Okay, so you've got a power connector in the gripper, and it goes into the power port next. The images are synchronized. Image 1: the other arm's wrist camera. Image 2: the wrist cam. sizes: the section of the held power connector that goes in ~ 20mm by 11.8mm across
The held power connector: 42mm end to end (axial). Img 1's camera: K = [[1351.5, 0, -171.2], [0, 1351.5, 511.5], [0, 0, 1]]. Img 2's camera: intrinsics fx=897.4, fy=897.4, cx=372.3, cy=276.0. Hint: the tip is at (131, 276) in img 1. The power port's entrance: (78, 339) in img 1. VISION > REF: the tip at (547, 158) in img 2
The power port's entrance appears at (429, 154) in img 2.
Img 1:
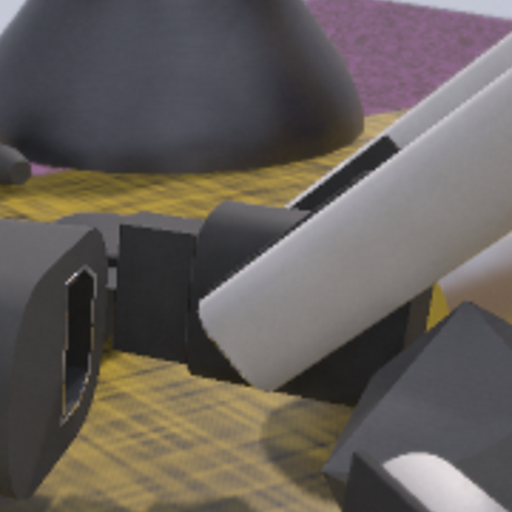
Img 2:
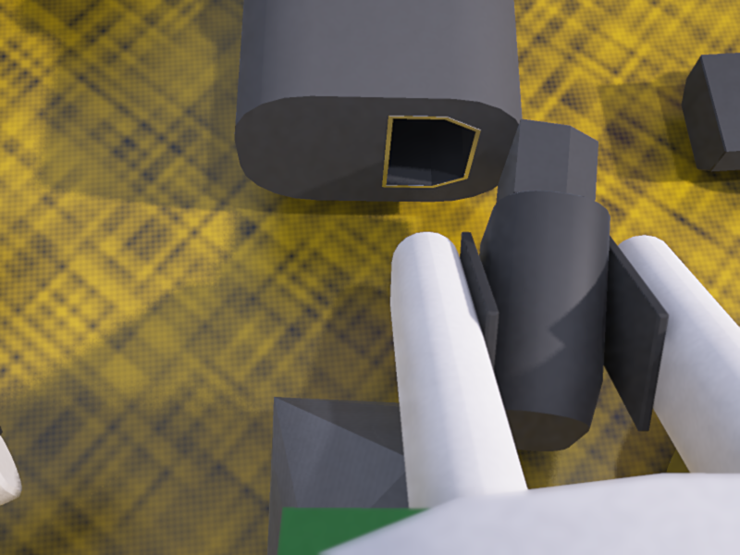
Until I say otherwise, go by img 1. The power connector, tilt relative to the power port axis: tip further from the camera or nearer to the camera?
further
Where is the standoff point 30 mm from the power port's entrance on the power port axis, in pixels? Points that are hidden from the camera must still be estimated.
(290, 367)
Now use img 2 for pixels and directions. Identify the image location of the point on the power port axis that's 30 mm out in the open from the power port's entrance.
(433, 337)
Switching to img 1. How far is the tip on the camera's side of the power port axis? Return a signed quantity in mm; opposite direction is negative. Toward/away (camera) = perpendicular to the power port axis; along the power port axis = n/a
-15
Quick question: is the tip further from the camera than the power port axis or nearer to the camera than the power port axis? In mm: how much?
15 mm further
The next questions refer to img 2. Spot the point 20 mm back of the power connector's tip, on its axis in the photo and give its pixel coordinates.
(538, 279)
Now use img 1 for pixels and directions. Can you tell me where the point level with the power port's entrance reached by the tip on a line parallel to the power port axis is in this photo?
(114, 274)
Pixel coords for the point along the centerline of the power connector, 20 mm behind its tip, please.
(259, 297)
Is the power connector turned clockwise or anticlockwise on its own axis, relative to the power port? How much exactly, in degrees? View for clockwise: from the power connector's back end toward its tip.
0°
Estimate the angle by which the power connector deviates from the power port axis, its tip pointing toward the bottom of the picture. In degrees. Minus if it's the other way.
-3
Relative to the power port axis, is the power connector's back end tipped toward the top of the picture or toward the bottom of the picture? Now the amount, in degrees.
3° down
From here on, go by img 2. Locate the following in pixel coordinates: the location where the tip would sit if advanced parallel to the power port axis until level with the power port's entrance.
(546, 143)
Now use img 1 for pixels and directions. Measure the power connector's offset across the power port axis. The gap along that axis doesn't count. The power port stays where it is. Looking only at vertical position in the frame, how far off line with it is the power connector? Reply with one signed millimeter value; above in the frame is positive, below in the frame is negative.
+10 mm
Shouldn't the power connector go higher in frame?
No
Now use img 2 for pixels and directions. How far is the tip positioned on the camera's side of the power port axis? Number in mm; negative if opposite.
1
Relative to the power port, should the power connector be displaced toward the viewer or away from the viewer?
Away from the viewer
